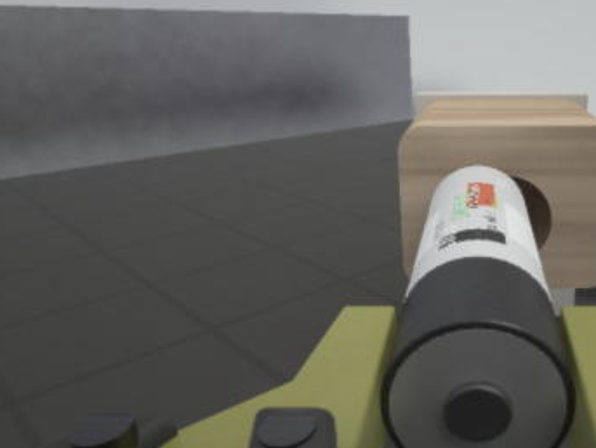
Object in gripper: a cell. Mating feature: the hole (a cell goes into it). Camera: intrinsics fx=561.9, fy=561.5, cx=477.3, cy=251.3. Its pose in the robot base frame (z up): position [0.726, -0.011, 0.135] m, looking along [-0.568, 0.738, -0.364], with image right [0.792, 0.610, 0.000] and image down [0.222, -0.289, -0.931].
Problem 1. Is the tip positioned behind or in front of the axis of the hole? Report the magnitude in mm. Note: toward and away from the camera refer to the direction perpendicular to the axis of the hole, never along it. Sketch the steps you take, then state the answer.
Tip at (477, 212), hole at (504, 221)
Gap along the axis ≈ 1.2 mm
Pushed straight in, it lands at (477, 210)
Its miss has a component of 13.5 px toward the viewer
Scale that way ≈ 4.24 px/mm
Offset = 13.5 / 4.24 = 3.2 mm
Answer: 3.2 mm in front
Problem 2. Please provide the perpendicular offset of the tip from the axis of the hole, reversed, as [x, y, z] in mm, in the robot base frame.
[4.8, 3.7, -2.7]
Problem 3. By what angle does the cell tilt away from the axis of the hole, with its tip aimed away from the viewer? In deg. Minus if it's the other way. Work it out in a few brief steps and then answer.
Tip at (477, 212)
50 mm back along its center line: (477, 318)
If it were straight, that would be at (477, 319)
The difference has a component of 0.1 px toward the viewer
At about 6.37 px/mm, that's 0.1 / 6.37 = 0.0 mm
Its back end leans asin(0.0 / 50) = 0° that way
Answer: 0
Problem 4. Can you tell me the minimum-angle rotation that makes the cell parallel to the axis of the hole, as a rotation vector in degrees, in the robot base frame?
[0, 0, 0]
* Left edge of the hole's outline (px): (457, 225)
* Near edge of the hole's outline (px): (501, 175)
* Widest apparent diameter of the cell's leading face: 94 px
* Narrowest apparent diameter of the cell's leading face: 90 px
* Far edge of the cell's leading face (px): (481, 255)
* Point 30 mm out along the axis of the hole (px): (512, 275)
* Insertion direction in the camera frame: [0.00, -0.36, 0.93]
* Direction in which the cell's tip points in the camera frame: [0.00, -0.36, 0.93]
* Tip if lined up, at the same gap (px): (504, 223)
